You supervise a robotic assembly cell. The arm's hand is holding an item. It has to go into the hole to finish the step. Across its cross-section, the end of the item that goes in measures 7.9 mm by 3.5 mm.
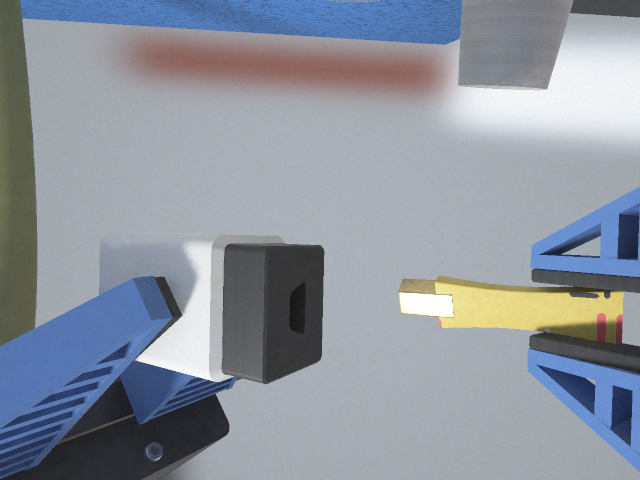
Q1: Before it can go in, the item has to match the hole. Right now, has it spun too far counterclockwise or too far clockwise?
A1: counterclockwise
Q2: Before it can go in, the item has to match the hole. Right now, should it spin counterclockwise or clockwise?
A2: clockwise
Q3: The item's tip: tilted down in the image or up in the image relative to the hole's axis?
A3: Down
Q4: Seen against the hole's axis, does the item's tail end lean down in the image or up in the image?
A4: Up
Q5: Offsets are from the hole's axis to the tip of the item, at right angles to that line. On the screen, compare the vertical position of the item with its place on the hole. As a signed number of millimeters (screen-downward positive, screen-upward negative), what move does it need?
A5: +4 mm
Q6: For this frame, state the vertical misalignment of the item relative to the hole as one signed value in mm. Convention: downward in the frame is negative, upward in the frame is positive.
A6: +4 mm
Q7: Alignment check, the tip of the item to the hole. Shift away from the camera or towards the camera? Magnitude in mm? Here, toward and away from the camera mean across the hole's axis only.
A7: Towards, 26 mm
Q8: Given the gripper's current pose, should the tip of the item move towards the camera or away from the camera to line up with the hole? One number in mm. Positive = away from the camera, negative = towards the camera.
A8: -26
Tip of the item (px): (402, 298)
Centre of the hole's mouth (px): (297, 309)
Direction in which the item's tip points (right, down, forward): [-0.86, -0.01, 0.51]
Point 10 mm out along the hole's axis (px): (350, 316)
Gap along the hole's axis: 8 mm
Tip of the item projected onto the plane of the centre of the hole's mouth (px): (367, 295)
